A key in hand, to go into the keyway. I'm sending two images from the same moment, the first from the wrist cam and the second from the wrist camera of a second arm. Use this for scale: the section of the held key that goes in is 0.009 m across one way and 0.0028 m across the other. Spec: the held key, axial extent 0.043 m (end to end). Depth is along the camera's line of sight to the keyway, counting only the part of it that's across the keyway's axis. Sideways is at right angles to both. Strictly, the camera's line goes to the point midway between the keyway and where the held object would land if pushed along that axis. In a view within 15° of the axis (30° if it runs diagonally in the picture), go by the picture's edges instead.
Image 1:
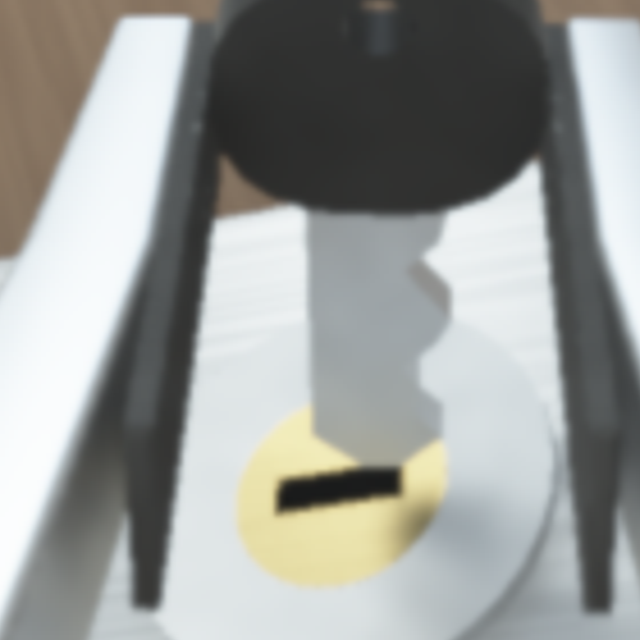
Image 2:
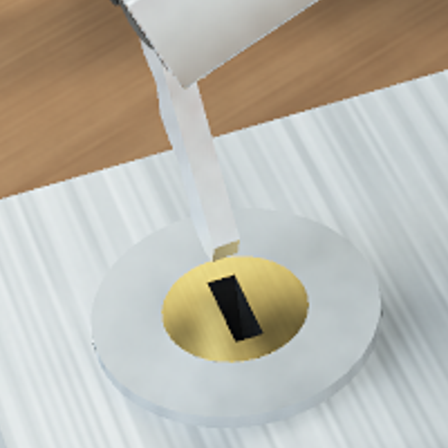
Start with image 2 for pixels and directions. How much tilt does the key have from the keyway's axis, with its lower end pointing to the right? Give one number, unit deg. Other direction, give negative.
+7
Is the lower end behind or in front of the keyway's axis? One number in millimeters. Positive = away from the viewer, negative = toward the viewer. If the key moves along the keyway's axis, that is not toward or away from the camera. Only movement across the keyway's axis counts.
+4.1
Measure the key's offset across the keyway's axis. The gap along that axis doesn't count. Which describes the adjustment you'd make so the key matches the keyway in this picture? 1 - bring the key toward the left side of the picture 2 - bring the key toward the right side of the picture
2
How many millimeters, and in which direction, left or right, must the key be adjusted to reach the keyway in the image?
0.7 mm, right
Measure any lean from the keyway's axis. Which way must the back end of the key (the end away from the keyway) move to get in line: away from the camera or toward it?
Toward it
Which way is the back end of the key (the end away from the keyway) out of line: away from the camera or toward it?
Away from the camera
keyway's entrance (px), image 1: (339, 487)
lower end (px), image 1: (381, 448)
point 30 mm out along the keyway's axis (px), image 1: (181, 212)
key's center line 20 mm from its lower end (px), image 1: (380, 241)
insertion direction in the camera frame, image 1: [0.31, 0.70, 0.64]
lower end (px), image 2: (221, 252)
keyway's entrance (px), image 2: (235, 308)
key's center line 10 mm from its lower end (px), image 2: (196, 164)
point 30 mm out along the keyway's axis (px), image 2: (205, 75)
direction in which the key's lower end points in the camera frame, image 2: [0.23, 0.80, 0.56]
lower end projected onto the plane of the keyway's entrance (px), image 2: (225, 280)
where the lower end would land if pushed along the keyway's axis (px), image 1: (399, 482)
